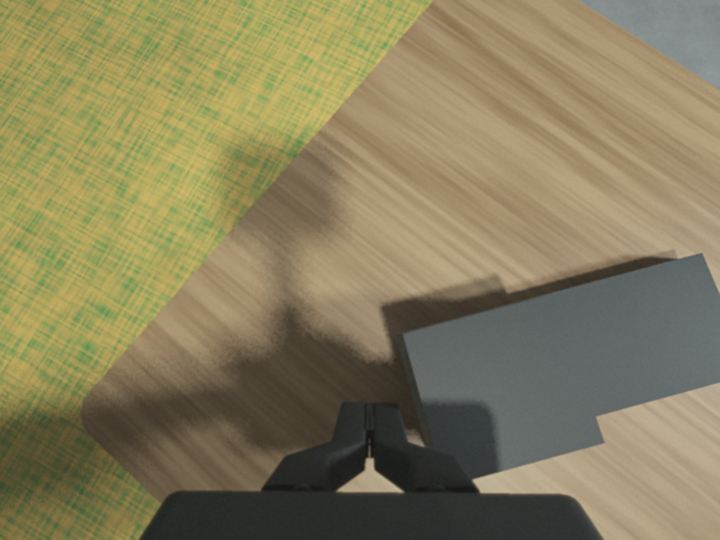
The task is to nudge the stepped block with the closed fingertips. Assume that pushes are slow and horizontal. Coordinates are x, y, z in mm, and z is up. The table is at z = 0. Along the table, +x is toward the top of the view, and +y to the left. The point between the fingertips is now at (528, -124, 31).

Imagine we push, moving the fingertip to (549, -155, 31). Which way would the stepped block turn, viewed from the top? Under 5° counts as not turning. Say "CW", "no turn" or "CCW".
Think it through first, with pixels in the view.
The push goes from (369, 416) to (450, 359).
In the view, it goes mostly right.
The center of mass is at (532, 365). Projected to the push's height, it's at (548, 368).
The push's line passes above the center of mass.
Pushing right, above the center of mass, turns it clockwise.
Answer: CW
